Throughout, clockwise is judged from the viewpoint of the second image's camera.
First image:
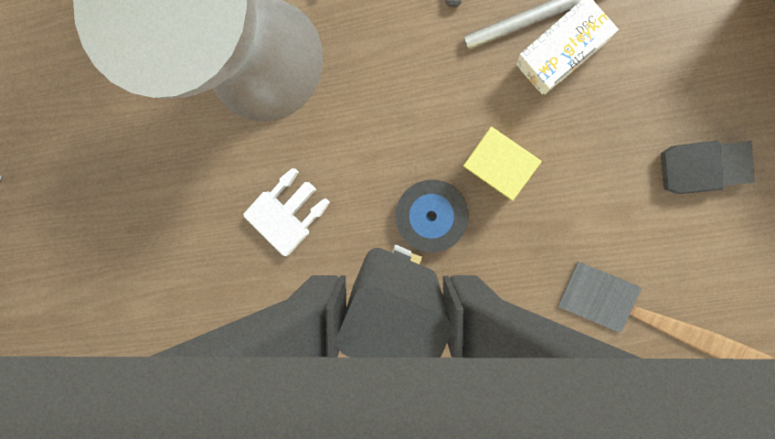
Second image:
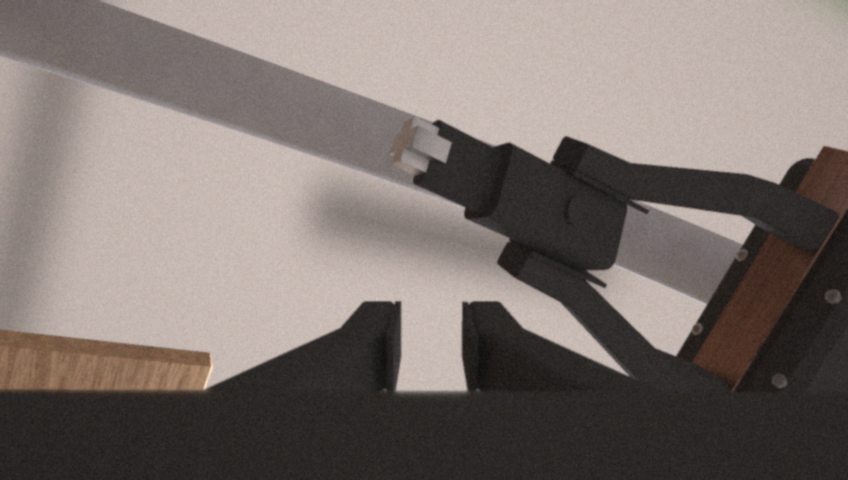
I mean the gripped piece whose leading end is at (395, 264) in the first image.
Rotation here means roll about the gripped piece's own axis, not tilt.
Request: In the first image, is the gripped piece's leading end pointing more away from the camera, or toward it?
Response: away
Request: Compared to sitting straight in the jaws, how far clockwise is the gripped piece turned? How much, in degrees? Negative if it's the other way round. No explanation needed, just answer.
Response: -23.1
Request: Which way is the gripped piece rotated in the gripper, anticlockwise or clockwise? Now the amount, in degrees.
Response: 23.1° anticlockwise
